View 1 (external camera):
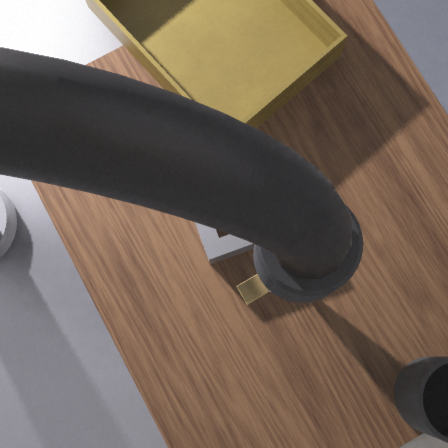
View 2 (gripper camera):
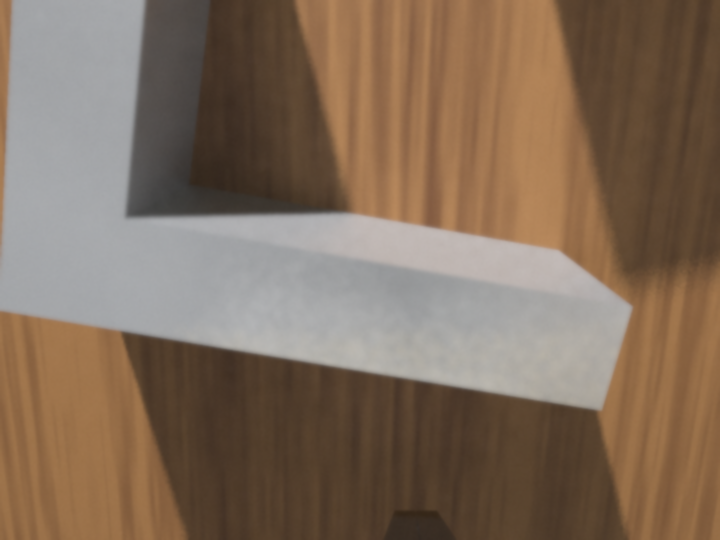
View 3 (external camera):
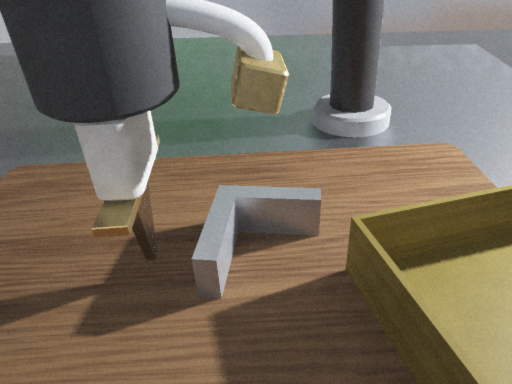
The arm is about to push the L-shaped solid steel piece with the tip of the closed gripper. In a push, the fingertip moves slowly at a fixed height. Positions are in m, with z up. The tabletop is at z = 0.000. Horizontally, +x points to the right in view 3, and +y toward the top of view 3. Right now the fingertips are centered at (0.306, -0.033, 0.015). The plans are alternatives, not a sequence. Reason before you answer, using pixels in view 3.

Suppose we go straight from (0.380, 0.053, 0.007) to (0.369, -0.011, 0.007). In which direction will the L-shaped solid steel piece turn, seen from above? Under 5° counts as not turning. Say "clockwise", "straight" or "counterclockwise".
Center of mass: (246, 224)
Path: (260, 193) to (245, 243)
The line of the push goes through the center of mass.
That leaves almost no lever to turn it.
Answer: straight

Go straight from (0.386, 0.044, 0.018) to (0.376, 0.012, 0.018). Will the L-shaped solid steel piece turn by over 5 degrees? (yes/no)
Center of mass: (246, 224)
Path: (267, 189) to (254, 212)
Looking along the push, its line passes 0.001 m left of the center of mass.
That leaves almost no lever to turn it.
Answer: no
